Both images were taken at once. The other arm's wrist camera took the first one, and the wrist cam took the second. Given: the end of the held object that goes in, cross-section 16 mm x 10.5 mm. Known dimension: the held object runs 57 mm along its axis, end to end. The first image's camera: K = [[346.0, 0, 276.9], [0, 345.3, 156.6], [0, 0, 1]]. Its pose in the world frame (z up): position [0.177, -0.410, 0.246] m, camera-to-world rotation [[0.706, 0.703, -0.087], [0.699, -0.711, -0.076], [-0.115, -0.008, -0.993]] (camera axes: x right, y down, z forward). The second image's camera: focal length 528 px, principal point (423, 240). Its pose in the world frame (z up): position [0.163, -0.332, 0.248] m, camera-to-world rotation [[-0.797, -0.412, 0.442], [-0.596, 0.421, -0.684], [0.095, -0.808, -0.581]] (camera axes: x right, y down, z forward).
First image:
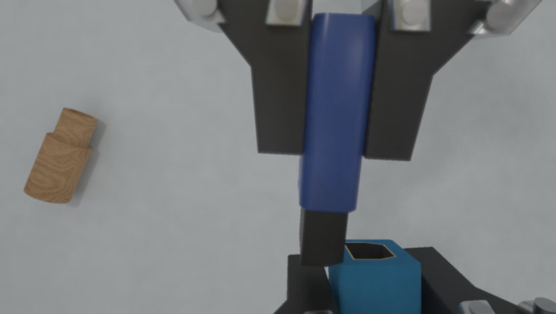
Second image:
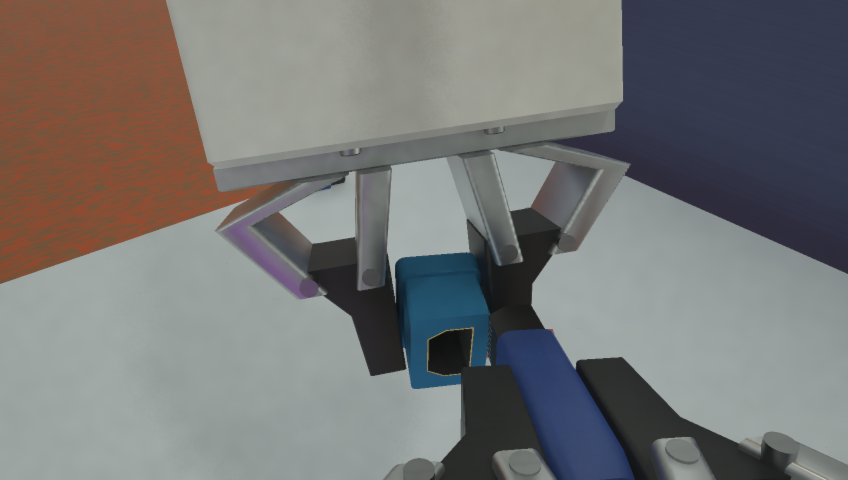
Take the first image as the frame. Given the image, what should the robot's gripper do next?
Tilt the held object's tail end 6° to the left and 14° away from the viewer, pivoting on its tip. Shift the held object 13 mm to the right and 10 mm away from the viewer. Then push it straight in.
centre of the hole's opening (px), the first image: (368, 250)
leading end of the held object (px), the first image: (319, 250)
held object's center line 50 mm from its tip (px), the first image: (337, 50)
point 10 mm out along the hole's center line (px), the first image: (368, 215)
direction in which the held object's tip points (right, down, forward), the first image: [-0.05, 0.96, 0.26]
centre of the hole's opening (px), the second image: (449, 353)
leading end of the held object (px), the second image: (508, 333)
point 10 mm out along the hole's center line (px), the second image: (457, 383)
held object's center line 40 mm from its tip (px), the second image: (559, 447)
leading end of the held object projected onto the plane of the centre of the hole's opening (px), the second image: (506, 327)
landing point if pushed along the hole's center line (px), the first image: (319, 258)
